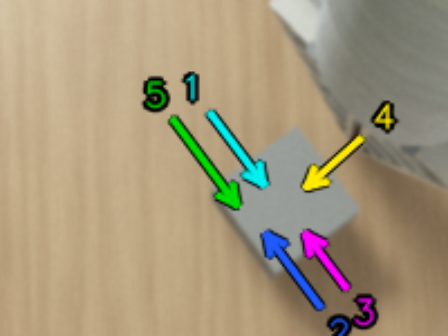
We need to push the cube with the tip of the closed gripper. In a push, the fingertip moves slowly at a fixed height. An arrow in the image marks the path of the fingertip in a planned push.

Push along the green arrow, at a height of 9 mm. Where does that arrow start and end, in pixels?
From [173, 119] to [236, 204]

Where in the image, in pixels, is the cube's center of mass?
[283, 205]

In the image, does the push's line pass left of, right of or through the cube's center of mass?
Left of it

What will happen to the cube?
It slides, and turns counterclockwise by about 20° (seen from above).
